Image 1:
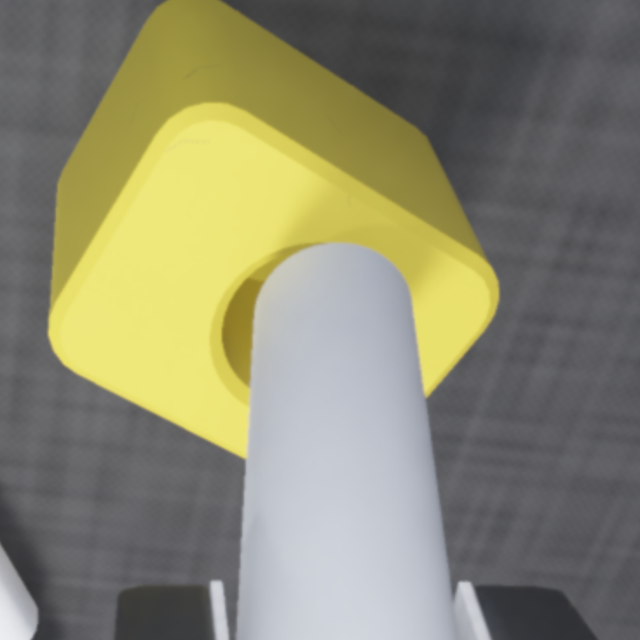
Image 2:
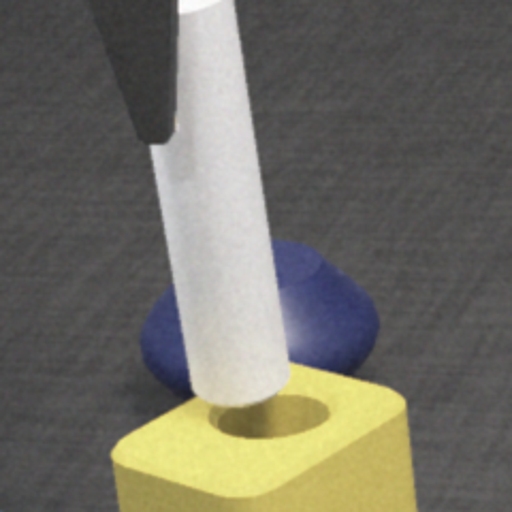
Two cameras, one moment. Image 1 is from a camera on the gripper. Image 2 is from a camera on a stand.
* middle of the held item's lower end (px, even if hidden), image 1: (332, 312)
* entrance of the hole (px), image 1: (307, 335)
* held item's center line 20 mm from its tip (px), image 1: (336, 420)
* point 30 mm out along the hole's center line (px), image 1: (348, 506)
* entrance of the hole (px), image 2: (272, 410)
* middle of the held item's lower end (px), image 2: (242, 383)
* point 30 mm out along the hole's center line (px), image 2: (250, 233)
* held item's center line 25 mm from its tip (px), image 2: (219, 245)
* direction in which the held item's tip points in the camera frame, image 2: [0.18, 0.87, 0.46]
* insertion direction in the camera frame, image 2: [0.15, 0.92, 0.36]
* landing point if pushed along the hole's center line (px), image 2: (244, 406)
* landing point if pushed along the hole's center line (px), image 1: (327, 293)
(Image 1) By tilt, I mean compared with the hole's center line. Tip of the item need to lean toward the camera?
Yes
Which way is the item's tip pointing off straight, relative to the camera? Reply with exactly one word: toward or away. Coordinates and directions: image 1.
away
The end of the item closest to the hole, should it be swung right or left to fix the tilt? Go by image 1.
It should be swung left.
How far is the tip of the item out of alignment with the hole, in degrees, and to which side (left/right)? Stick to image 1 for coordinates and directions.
6.2 degrees, right
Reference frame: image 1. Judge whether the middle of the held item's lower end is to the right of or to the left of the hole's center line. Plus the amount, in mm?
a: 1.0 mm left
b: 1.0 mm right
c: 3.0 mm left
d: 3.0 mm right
d
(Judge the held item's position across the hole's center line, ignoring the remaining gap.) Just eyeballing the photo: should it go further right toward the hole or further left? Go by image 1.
It should go further left.
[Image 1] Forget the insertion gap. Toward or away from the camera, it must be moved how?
Away from the camera
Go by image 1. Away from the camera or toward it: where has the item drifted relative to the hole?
Toward it
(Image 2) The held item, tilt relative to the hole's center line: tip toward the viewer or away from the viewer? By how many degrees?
away, 6.4 degrees
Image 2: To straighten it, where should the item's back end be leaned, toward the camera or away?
It should be leaned away from the camera.
